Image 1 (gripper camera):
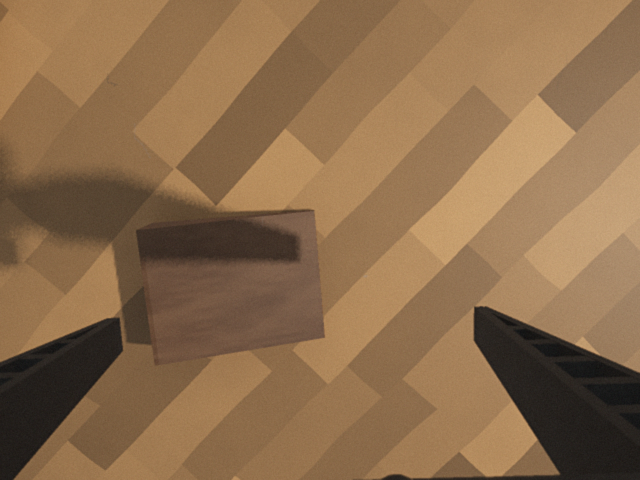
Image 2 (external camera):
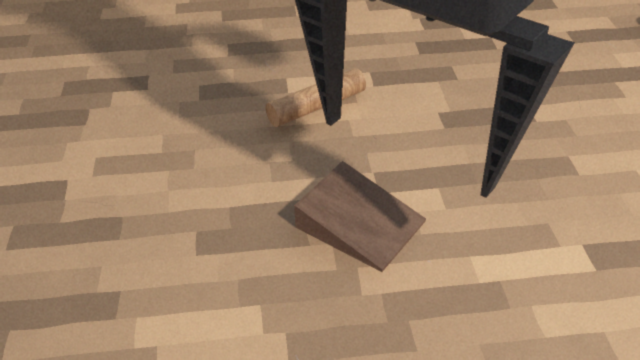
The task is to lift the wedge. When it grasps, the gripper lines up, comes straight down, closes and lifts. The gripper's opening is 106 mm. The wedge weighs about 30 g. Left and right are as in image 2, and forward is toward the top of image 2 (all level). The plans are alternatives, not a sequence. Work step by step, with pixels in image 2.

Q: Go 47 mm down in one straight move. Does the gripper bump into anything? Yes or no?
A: Path of the gripper's tip: (405, 154) to (401, 210)
Height above the table: 76 mm to 29 mm
Nothing is in the way.
Answer: No

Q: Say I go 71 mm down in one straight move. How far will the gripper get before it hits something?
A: Path of the gripper's tip: (405, 154) to (398, 235)
Height above the table: 76 mm to 5 mm
After 58 mm, a finger hits the wedge at (327, 190).
Answer: About 58 mm

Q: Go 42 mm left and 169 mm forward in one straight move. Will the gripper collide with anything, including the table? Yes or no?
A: Path of the gripper's tip: (405, 154) to (332, 18)
Height above the table: 76 mm to 76 mm
Nothing is in the way.
Answer: No
